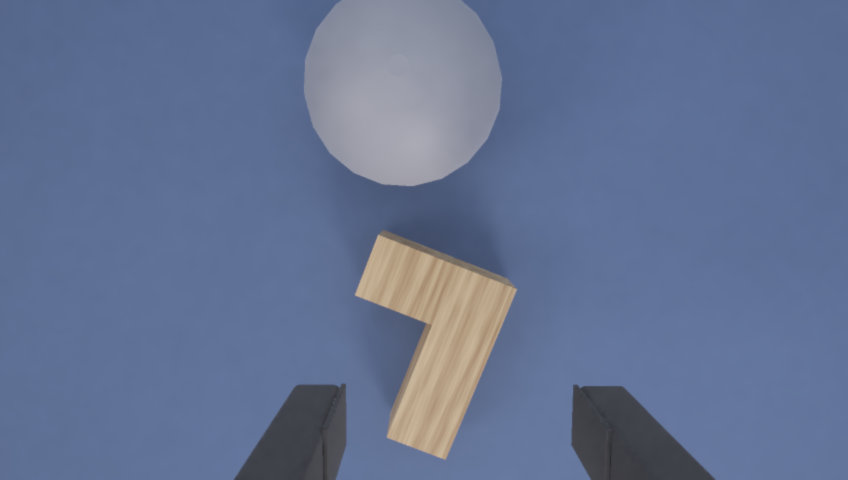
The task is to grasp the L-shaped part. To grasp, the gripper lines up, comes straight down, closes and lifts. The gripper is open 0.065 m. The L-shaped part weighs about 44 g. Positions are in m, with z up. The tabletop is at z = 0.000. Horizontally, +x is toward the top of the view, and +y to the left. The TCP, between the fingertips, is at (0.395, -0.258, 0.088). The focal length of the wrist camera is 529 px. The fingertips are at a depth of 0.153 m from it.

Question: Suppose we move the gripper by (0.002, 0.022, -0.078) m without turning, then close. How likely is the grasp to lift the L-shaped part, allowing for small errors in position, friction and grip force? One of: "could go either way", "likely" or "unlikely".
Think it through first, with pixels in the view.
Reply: Open fingertips: (323, 332) and (473, 332)
Their height above the table: 0.010 m
Way in: a finger hits the L-shaped part at (501, 324).
Answer: unlikely

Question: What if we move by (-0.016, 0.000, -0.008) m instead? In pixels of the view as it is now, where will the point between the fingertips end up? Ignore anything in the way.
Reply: (457, 453)

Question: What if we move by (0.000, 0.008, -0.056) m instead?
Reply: (430, 353)
